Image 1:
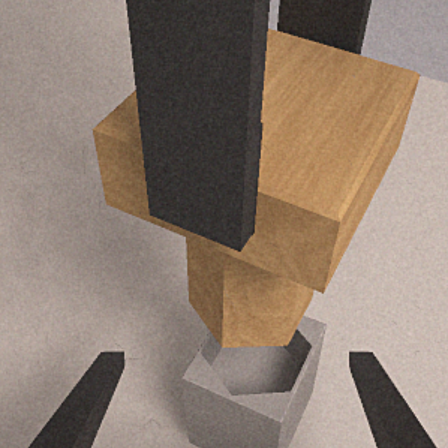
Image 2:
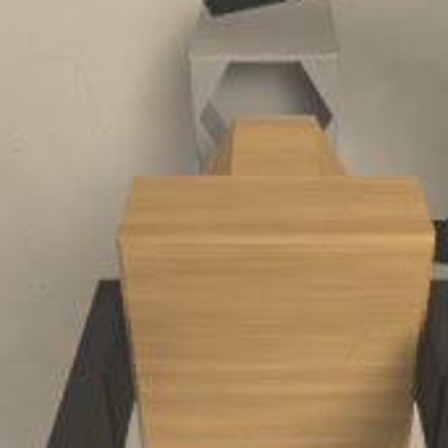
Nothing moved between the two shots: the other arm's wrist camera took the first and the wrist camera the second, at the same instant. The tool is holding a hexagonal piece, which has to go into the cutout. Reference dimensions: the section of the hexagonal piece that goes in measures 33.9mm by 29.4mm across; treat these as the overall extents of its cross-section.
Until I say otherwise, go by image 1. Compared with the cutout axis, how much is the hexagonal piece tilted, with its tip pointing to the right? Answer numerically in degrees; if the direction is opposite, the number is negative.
-1.4
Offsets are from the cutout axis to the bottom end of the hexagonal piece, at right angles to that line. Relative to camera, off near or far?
Near
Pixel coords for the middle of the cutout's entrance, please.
[256, 349]
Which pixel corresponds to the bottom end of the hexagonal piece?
[250, 302]
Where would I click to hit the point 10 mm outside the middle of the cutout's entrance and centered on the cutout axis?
[257, 331]
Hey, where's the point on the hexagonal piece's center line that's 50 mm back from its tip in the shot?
[262, 166]
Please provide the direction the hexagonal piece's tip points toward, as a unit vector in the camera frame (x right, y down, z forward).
[-0.04, 0.66, 0.75]
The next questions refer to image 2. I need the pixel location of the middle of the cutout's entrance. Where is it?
[266, 117]
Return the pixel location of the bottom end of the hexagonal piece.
[275, 172]
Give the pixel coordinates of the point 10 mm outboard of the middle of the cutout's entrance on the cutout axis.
[265, 135]
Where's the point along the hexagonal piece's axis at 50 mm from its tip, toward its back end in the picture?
[275, 298]
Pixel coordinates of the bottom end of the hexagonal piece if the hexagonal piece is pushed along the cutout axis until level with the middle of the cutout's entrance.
[275, 123]
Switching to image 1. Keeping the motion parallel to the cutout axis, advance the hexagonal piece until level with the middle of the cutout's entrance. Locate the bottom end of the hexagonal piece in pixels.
[248, 353]
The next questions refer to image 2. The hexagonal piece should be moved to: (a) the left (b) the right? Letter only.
a
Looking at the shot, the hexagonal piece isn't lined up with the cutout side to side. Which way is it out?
Right
